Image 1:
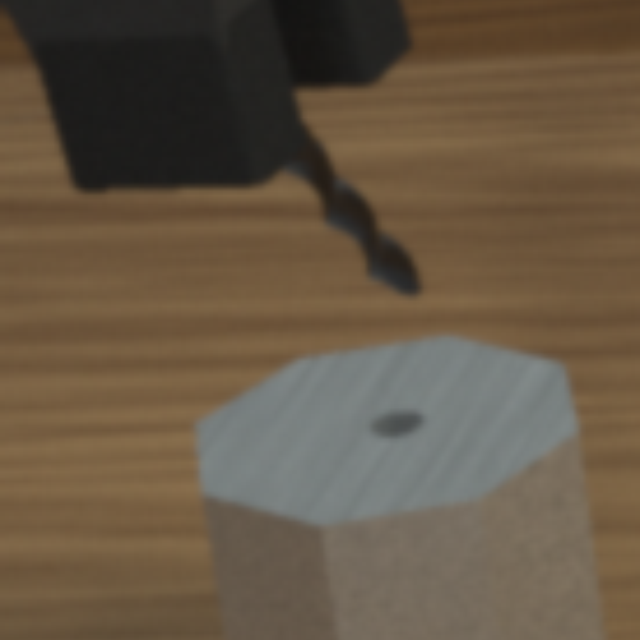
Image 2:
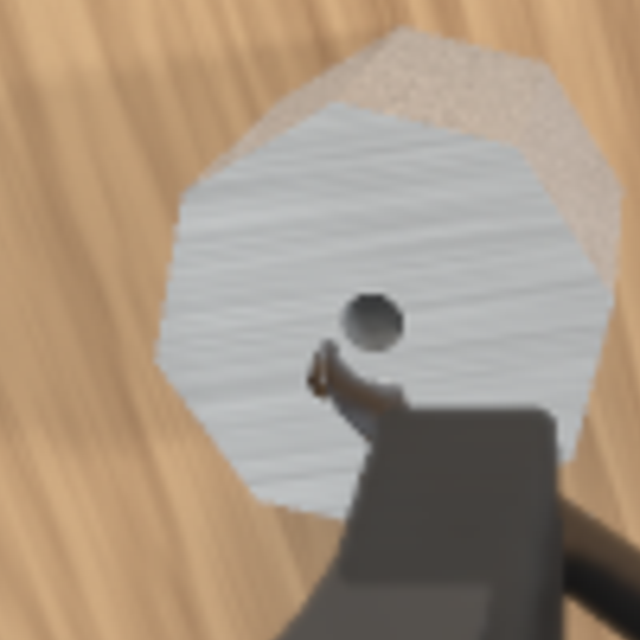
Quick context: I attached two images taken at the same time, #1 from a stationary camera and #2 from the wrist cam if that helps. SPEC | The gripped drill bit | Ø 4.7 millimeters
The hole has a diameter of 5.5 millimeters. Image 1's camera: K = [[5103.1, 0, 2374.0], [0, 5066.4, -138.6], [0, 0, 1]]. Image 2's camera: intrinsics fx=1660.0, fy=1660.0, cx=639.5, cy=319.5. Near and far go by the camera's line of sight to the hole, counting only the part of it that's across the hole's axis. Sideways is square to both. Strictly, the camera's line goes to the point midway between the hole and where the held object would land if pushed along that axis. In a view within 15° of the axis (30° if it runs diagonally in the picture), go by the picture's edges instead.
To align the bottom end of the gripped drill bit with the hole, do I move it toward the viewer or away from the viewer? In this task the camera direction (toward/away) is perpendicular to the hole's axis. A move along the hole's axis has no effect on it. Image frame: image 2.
away
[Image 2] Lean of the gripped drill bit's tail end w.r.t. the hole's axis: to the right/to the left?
right
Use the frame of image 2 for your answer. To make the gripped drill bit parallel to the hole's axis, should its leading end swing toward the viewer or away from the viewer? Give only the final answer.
toward
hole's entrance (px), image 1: (396, 424)
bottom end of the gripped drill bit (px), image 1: (403, 284)
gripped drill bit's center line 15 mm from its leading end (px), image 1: (349, 217)
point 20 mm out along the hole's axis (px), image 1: (372, 258)
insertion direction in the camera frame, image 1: [-0.03, 0.91, 0.40]
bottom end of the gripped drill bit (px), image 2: (323, 367)
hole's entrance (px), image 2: (372, 323)
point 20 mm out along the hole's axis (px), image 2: (328, 414)
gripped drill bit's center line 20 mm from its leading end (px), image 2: (445, 456)
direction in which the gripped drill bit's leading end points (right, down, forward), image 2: [-0.55, -0.27, 0.79]
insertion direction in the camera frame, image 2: [0.01, -0.34, 0.94]
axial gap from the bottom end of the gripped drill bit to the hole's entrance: 17 mm
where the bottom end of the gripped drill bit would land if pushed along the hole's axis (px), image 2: (360, 296)
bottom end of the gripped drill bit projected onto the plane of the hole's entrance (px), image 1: (422, 421)
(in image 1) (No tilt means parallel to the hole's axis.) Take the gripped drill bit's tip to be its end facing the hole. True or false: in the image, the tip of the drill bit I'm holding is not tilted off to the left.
True
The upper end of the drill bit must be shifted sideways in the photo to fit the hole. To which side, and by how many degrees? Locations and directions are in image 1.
Right, 16.2°
